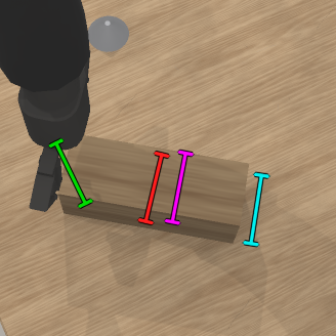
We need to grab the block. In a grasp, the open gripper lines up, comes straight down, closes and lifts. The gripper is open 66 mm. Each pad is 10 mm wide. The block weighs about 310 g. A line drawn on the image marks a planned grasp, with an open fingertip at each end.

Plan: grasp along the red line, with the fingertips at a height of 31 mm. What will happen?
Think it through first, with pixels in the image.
Open fingertips: (145, 221) and (161, 154)
Way in: clear.
The fingers overlap it by 24 mm from their tips.
Width at the pads: 59 mm
Once gripped, the pads press on it about 5° from head-on.
Weight: about 310 g
Center of mass: (153, 189), 3 mm horizontally from the middle of where it's gripped
The pads can hold that.
Answer: It's held firmly, and lifts cleanly.
